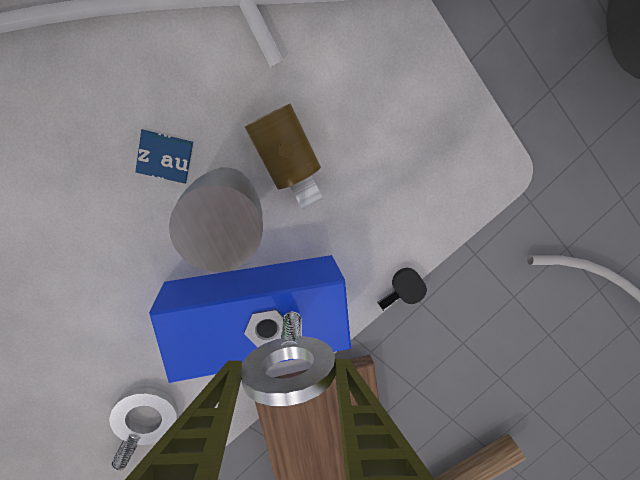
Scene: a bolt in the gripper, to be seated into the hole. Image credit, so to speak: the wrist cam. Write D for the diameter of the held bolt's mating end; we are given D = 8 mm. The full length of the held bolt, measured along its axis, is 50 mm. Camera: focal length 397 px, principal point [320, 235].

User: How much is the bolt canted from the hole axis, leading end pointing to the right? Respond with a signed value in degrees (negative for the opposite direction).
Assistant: +7
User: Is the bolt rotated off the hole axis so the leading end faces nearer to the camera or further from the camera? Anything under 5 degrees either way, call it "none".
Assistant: none
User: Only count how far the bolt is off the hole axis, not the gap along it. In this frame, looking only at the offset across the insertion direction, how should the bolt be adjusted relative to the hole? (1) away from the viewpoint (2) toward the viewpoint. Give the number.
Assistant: 1
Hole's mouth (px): [267, 329]
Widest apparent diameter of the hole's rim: 21 px
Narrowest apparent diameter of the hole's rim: 18 px
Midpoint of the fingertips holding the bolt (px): [288, 366]
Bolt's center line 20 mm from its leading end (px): [290, 345]
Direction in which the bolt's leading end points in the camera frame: [-0.03, -0.29, 0.96]
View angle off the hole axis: 31 degrees
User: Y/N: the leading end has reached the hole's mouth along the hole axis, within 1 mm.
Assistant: Yes
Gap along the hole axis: 1.0 mm
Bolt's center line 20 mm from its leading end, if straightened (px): [297, 346]
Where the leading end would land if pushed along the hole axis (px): [292, 318]
